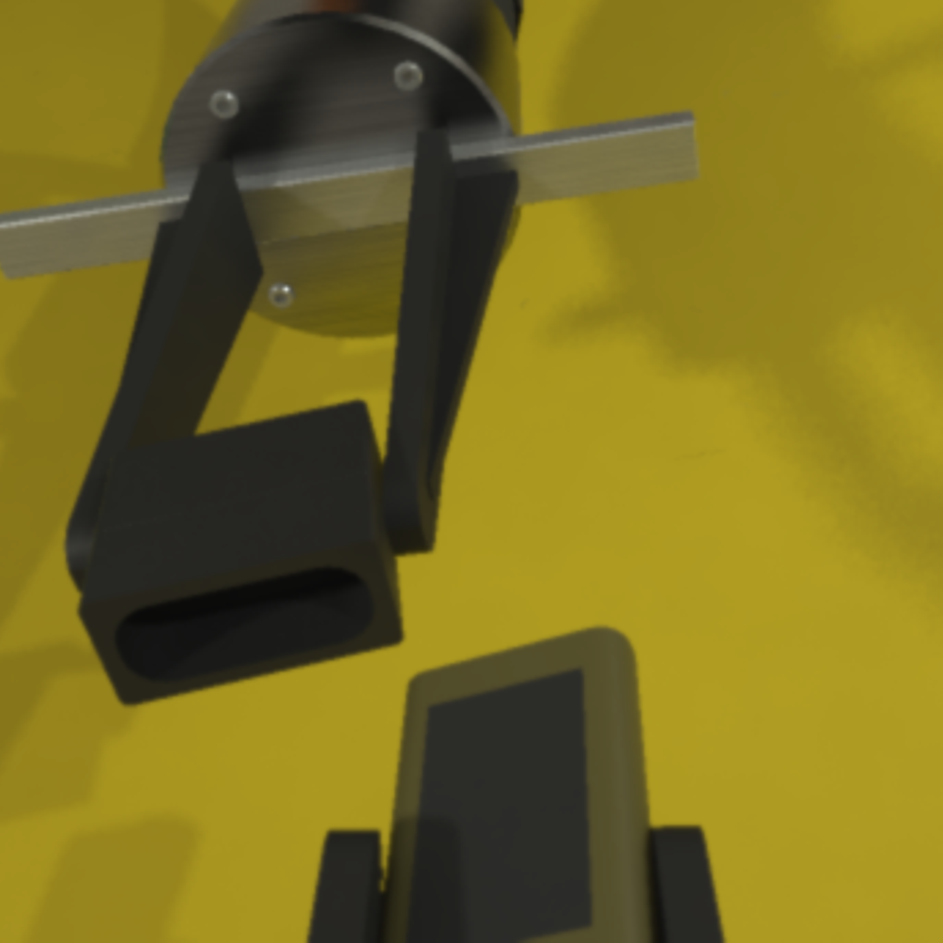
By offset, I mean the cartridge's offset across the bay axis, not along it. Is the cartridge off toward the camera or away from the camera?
toward the camera
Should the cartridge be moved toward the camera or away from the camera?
away from the camera
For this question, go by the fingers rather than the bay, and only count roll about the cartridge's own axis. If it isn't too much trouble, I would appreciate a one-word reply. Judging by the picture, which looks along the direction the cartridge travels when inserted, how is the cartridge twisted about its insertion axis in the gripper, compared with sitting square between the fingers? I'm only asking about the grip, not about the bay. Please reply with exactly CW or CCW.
CCW
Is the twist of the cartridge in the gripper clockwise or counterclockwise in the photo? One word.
counterclockwise
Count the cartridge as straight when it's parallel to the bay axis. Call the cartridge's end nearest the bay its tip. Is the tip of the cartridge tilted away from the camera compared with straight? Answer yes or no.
no
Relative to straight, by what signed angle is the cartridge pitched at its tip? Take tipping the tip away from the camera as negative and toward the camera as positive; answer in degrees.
+2°
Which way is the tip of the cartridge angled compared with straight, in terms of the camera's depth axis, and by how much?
Toward the camera, 2°
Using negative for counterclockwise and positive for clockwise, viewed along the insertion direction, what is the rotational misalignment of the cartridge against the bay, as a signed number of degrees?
-12°
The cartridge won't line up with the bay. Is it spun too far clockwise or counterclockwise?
It's spun 12° too far counterclockwise.
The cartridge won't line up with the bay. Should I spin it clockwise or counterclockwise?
Spin it 12° clockwise.
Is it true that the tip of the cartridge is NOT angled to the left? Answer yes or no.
yes
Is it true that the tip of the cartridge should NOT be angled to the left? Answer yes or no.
no
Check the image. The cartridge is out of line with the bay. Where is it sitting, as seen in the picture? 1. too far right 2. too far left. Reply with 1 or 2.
1
